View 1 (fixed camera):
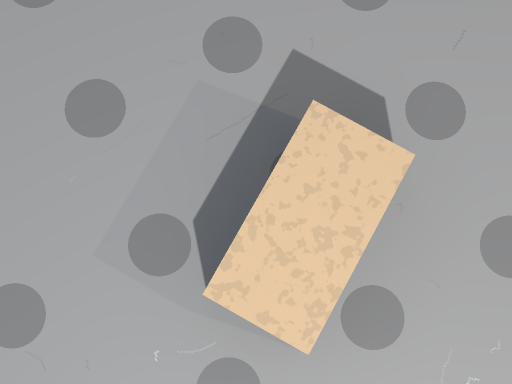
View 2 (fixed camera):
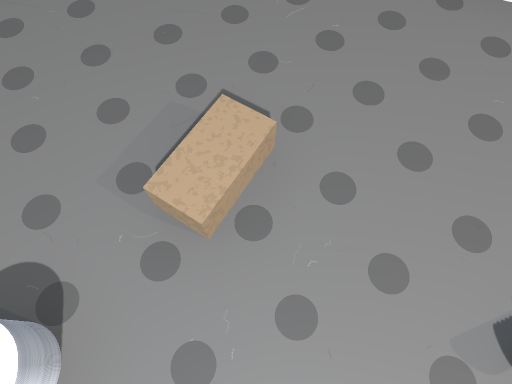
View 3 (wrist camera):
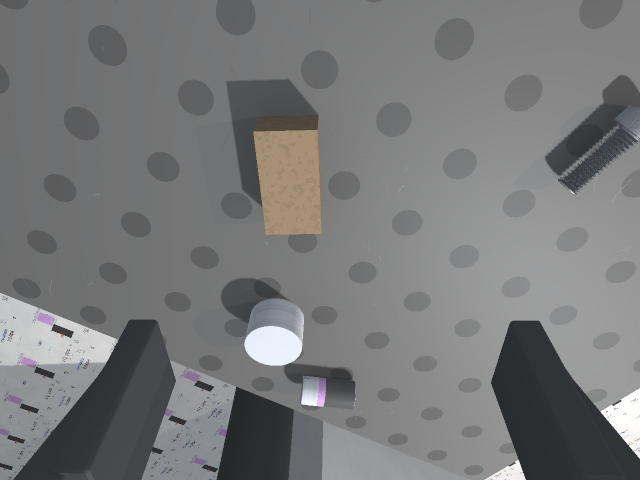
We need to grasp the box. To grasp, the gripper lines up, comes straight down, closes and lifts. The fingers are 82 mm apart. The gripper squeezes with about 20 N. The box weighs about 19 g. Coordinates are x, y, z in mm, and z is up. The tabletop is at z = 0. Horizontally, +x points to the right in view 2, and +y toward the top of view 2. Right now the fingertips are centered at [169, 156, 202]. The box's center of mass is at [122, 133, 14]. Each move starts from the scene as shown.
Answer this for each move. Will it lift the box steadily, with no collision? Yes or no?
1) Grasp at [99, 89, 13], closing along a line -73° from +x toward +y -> No
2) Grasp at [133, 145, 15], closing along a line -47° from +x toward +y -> Yes
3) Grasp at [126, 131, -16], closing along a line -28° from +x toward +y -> No
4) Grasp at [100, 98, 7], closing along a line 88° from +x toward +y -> No
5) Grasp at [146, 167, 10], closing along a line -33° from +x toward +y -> Yes
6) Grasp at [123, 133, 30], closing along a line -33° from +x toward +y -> No
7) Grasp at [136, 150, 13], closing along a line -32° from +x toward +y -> Yes
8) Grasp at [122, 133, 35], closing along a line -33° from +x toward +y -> No
